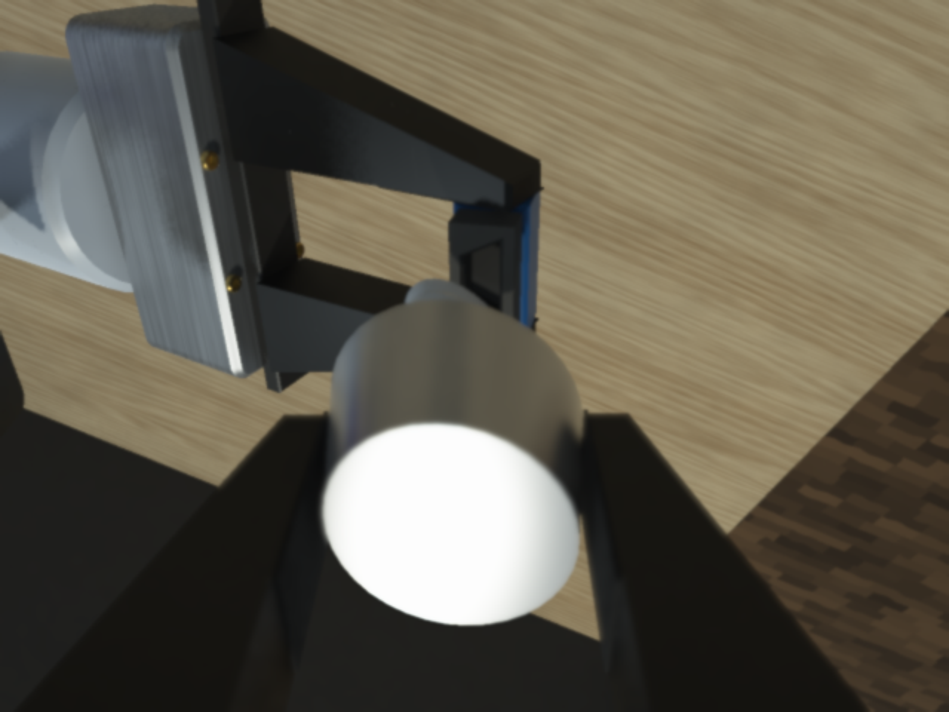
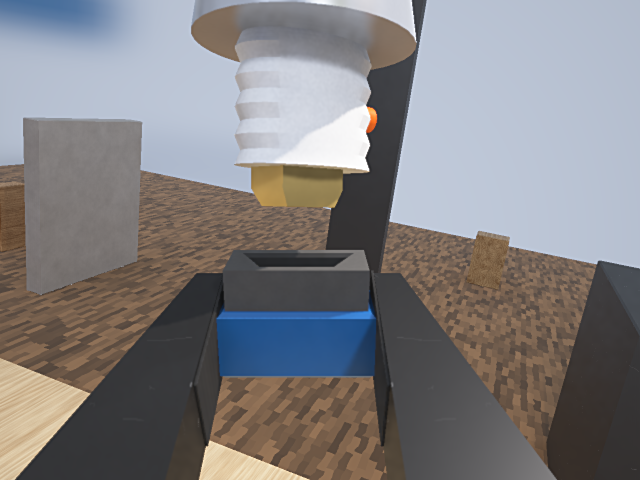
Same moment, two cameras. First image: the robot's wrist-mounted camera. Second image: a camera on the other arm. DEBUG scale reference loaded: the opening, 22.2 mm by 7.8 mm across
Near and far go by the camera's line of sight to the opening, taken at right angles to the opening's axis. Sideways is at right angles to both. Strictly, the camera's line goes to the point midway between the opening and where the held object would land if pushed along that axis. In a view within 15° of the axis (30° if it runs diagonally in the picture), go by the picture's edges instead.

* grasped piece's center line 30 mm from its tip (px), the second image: (306, 59)
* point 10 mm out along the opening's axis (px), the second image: (296, 214)

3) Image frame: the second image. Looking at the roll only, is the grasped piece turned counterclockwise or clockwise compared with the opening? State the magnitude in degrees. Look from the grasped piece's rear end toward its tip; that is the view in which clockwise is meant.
counterclockwise, 32°
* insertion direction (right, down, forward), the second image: [0.00, 0.96, 0.28]
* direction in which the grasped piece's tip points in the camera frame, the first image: [0.01, -0.53, 0.85]

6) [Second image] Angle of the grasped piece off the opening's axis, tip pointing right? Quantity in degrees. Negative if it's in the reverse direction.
-1
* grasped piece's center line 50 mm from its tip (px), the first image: (455, 486)

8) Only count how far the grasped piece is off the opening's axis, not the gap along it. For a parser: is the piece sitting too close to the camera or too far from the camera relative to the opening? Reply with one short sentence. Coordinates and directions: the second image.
It is too close to the camera.

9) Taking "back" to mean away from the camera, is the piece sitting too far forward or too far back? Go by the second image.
too far forward
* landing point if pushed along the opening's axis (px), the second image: (305, 261)
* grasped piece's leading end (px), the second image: (304, 206)

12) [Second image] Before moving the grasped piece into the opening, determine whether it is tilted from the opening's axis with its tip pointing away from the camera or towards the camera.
towards

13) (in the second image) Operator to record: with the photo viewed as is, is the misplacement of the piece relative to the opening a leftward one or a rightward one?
Rightward

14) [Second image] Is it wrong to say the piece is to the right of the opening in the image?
No
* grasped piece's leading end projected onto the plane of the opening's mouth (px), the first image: (476, 296)
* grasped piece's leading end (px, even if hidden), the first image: (463, 321)
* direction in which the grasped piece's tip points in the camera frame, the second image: [-0.02, 1.00, 0.05]
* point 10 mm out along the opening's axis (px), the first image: (469, 311)
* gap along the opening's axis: 11.8 mm
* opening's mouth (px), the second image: (297, 259)
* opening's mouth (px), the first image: (481, 290)
